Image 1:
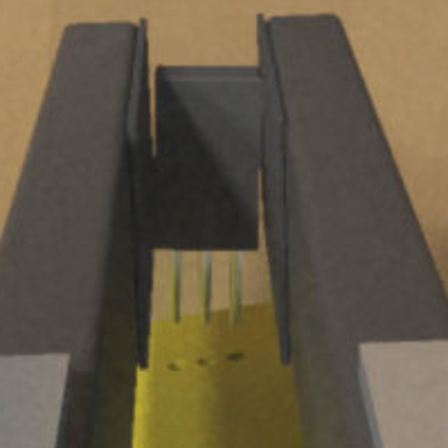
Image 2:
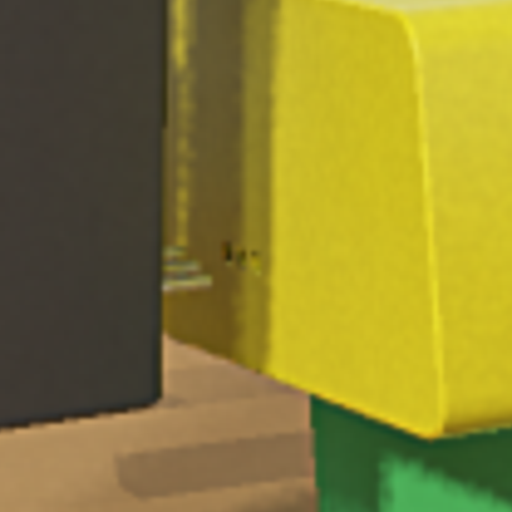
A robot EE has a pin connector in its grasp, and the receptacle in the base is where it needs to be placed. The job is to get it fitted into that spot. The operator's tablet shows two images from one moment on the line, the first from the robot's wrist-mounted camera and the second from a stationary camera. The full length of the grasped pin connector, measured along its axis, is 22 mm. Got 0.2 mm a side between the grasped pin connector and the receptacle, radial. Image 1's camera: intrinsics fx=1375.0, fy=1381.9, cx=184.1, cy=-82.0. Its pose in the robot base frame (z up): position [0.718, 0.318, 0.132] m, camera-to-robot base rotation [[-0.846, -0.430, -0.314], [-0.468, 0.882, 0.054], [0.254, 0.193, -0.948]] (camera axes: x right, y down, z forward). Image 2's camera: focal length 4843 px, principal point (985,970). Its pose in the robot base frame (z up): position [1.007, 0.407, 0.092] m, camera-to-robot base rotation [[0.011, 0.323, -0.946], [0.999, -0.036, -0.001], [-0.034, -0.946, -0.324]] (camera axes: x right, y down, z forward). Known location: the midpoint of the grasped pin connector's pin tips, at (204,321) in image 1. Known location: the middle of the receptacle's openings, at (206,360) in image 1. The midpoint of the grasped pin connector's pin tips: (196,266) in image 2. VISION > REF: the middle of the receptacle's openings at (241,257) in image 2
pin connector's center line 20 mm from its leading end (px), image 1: (207,92)
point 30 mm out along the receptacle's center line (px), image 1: (193,16)
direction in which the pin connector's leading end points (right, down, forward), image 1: [-0.01, 0.98, 0.20]
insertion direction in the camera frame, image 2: [0.85, -0.20, 0.49]
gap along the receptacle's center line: 3.5 mm
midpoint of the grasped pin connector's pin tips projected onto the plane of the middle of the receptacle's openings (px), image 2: (241,259)
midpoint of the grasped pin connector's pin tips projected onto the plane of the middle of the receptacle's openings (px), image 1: (206,359)
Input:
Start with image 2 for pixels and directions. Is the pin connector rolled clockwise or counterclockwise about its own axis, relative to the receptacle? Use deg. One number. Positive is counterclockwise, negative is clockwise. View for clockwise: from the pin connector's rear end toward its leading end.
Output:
-15
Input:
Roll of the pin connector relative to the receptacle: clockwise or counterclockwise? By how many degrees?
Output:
clockwise, 15 deg
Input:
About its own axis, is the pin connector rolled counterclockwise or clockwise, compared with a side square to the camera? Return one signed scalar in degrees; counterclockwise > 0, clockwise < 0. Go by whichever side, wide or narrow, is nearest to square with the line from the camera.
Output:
-26
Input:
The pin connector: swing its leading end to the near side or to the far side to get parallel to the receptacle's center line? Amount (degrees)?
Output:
far side, 3 deg
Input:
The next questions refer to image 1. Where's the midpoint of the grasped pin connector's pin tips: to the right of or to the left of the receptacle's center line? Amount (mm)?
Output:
0.0 mm
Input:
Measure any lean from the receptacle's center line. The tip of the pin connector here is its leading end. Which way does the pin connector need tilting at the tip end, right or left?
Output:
Right
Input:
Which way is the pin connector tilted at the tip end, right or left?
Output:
Left
